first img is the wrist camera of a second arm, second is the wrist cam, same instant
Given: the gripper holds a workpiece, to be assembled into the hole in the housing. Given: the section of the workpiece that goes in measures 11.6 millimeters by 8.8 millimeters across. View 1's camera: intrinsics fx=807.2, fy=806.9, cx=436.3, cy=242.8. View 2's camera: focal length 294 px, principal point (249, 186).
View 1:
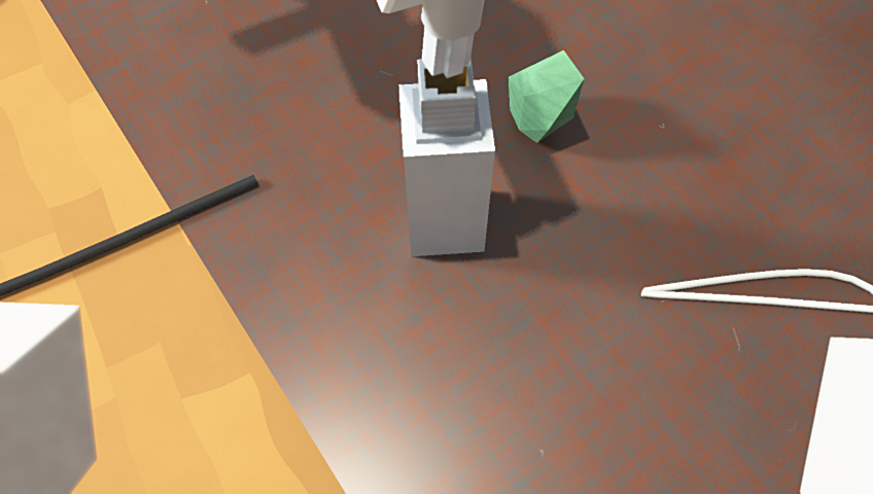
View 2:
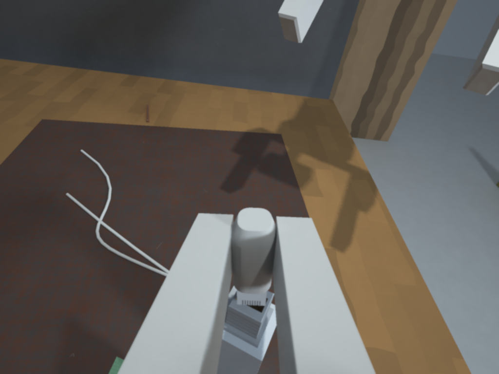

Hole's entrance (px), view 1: (446, 77)
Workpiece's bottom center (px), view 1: (445, 62)
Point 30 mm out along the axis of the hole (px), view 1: (447, 0)
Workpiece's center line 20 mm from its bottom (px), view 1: (452, 7)
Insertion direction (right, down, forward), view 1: [0.00, 0.46, 0.89]
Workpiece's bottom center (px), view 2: (251, 297)
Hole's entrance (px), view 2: (252, 299)
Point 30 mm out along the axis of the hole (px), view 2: (262, 257)
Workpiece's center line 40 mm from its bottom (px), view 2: (253, 237)
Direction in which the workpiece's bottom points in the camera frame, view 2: [-0.02, 0.75, 0.66]
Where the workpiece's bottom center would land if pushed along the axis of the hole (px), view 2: (250, 302)
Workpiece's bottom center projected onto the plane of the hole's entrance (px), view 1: (445, 72)
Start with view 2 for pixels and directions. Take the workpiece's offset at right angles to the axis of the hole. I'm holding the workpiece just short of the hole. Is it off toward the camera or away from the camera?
It's off toward the camera.
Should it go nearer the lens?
No
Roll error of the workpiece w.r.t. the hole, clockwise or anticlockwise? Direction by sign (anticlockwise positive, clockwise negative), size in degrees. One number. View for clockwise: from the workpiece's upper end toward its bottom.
22.6
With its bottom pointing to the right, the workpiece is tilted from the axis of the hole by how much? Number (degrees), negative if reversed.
5.7
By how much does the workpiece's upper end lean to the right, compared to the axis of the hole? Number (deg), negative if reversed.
-5.7
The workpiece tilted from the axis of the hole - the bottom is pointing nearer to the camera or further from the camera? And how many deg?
Further, 2.7 deg
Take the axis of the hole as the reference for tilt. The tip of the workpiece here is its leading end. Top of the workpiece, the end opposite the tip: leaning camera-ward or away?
Camera-ward
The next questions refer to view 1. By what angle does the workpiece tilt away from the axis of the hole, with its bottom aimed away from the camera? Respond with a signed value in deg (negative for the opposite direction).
-4.2
